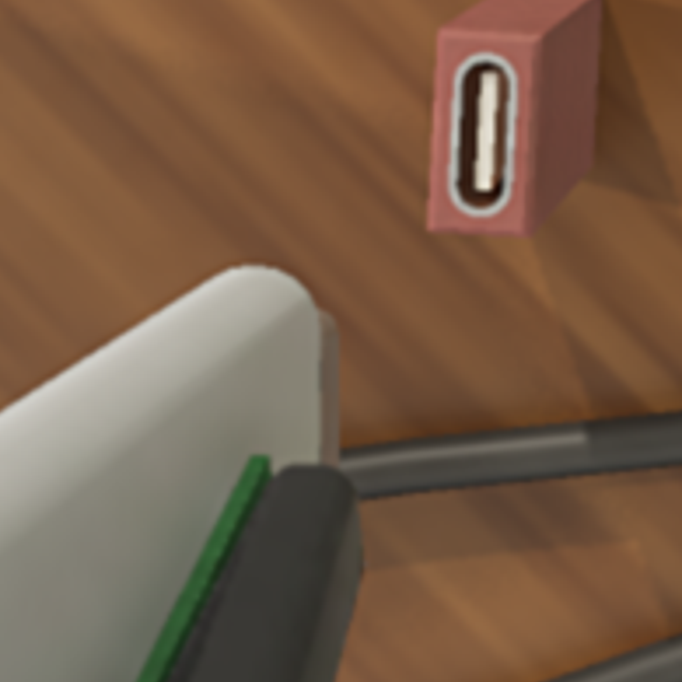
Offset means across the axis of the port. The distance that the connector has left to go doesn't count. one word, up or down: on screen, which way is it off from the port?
down

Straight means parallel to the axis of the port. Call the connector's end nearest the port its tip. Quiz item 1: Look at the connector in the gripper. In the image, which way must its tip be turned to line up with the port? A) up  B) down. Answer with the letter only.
A

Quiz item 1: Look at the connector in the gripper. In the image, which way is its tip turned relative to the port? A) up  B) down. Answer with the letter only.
B

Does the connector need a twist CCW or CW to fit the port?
It needs a 3.6° twist CW.

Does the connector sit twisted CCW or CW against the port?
It sits twisted 3.6° CCW.
